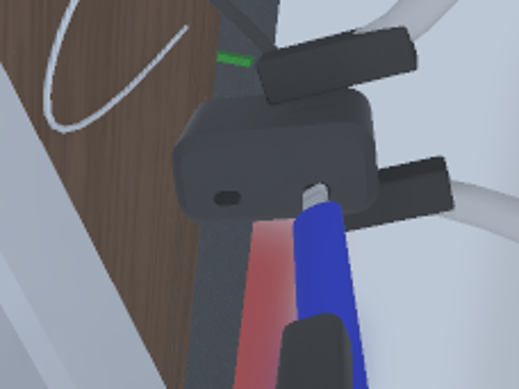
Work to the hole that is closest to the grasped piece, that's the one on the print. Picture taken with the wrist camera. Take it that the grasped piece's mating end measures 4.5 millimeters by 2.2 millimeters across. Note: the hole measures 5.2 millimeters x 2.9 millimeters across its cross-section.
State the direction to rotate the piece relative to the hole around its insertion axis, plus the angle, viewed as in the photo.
clockwise, 27°
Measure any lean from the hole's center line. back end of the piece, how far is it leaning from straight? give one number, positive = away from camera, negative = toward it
+9°
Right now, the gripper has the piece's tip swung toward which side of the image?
Left
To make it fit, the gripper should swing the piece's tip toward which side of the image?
Right
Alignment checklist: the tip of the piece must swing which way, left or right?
right
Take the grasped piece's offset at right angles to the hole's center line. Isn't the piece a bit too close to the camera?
Yes
